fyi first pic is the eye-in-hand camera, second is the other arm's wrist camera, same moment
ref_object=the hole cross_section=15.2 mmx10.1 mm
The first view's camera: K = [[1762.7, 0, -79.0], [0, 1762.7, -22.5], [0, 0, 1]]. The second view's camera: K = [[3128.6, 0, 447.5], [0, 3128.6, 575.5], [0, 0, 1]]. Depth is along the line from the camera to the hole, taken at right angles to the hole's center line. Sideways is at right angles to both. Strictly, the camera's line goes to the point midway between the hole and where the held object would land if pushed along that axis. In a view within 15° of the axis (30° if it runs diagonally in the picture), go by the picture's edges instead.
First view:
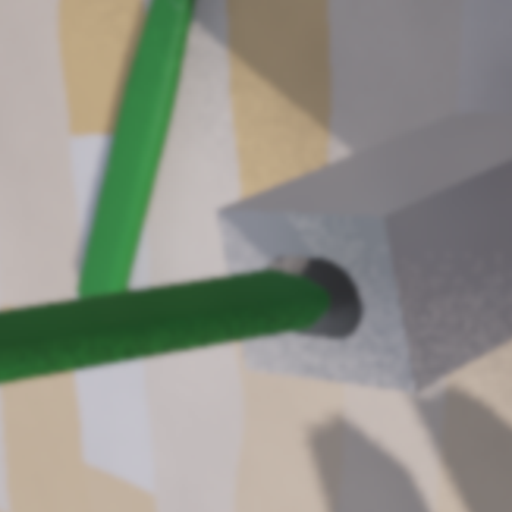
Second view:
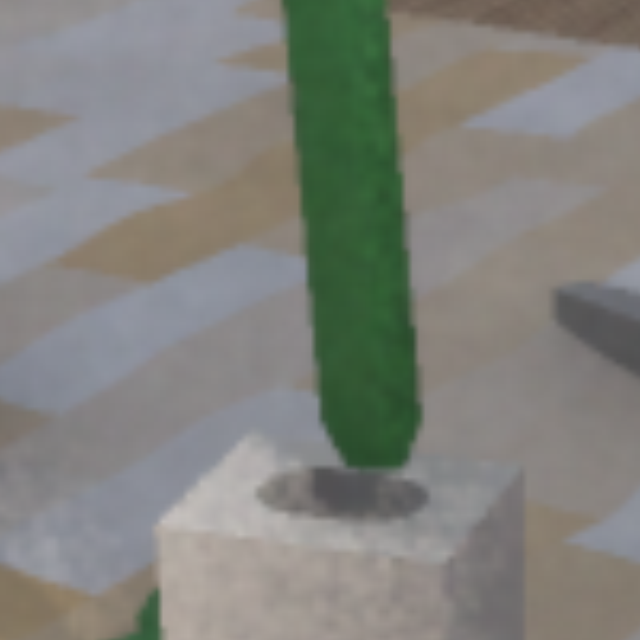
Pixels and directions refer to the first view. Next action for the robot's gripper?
Tilt the held handle's back end 11.4° toward the bottom of the picture and 2.9° toward the viewer, pivoting on its leading end. Turn it 20.6° anticlockwise, as seen from its back end. Move the held handle 2.9 mm away from the viewer. Then guide it straight in.
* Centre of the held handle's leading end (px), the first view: (312, 294)
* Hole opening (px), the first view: (311, 297)
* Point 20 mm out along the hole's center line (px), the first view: (198, 349)
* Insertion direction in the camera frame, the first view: [0.77, -0.19, 0.61]
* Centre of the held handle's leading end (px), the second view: (375, 465)
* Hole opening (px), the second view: (342, 494)
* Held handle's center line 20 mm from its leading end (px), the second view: (354, 235)
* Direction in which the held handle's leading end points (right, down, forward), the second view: [0.08, 0.97, 0.25]
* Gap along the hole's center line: 2.5 mm
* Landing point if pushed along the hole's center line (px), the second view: (375, 492)
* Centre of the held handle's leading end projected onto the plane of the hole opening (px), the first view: (326, 288)
